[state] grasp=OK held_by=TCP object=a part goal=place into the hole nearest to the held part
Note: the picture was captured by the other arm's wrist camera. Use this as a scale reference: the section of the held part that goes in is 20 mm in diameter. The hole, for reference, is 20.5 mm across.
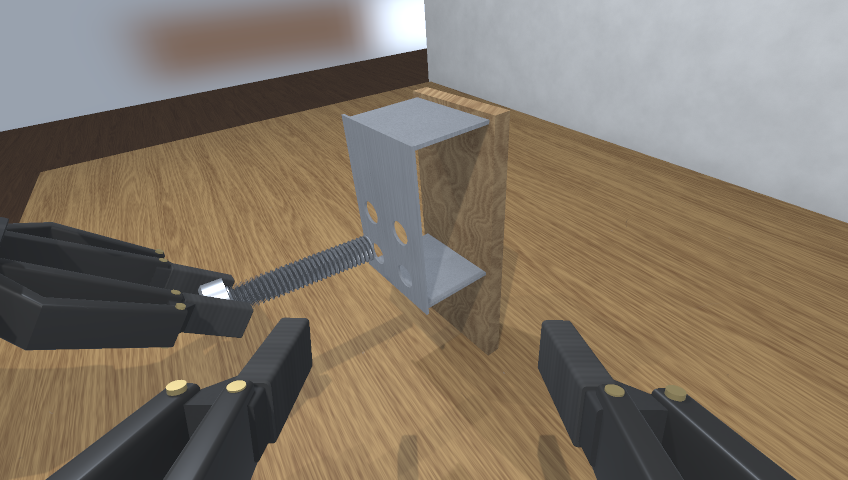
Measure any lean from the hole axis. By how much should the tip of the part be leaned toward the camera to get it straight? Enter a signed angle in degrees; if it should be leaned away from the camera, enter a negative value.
-2°
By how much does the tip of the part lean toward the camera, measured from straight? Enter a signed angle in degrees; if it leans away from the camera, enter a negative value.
2°
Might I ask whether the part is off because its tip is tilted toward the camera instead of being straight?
Yes
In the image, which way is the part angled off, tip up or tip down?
Tip down
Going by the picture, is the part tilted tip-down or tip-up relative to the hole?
tip-down
